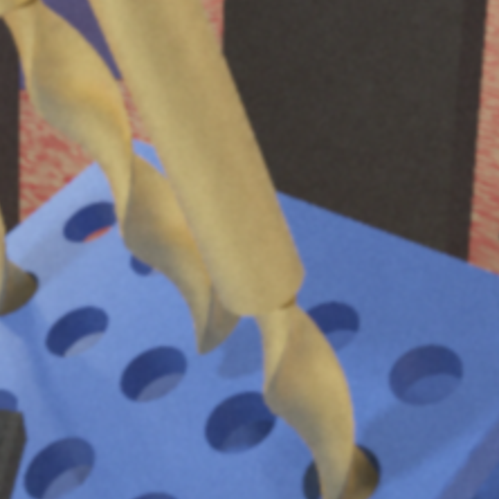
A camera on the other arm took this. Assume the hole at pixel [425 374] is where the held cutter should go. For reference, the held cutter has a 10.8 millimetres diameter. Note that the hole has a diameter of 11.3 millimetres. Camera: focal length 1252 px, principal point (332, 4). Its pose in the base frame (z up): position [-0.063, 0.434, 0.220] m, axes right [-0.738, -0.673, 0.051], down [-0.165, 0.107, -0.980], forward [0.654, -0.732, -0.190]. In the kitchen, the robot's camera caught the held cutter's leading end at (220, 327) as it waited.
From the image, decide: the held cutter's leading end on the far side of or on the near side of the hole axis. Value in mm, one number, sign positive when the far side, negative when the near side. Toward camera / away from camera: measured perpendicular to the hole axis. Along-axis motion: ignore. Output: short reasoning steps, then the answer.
Leading end at (220, 327), hole at (425, 374)
Gap along the axis ≈ 6.9 mm
Pushed straight in, it lands at (234, 358)
Its miss has a component of 89.1 px to the far side
Scale that way ≈ 4.87 px/mm
Offset = 89.1 / 4.87 = 18.3 mm
So: 18.3
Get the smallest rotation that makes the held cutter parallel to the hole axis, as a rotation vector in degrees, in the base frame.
[6, -1, 0]
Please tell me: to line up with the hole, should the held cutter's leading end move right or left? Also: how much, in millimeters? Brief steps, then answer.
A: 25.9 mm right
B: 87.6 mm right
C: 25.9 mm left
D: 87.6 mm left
Leading end at (220, 327), hole at (425, 374)
Gap along the axis ≈ 6.9 mm
Pushed straight in, it lands at (234, 358)
Its miss has a component of 172.2 px left
Scale that way ≈ 6.66 px/mm
Offset = 172.2 / 6.66 = 25.9 mm
So: A
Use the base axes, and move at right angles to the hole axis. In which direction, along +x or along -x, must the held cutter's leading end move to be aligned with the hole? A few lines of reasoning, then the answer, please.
Move right ≈ 25.9 mm, along [-0.55, -0.74, 0.38]
Move to the far side ≈ -18.3 mm, along [0.83, -0.49, 0.25]
x: 25.9 × -0.55 + -18.3 × 0.83 = -29.4 mm
So: -x
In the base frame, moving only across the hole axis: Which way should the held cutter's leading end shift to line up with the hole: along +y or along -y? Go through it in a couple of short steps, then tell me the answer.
Move right ≈ 25.9 mm, along [-0.55, -0.74, 0.38]
Move to the far side ≈ -18.3 mm, along [0.83, -0.49, 0.25]
y: 25.9 × -0.74 + -18.3 × -0.49 = -10.2 mm
So: -y
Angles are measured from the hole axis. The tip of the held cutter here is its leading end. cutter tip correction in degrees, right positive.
-6
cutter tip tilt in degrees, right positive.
6
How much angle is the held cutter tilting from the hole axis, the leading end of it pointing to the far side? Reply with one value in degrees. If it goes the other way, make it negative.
3
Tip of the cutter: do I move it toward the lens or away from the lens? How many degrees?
Toward the lens, 3°
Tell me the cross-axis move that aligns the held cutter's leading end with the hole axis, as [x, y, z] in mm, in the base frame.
[-29.5, -10.2, 5.2]
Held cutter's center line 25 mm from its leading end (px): (153, 219)
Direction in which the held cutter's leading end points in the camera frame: [0.34, 0.76, 0.55]
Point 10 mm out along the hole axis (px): (409, 326)
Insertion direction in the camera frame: [0.26, 0.82, 0.50]
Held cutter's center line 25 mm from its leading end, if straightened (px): (167, 206)
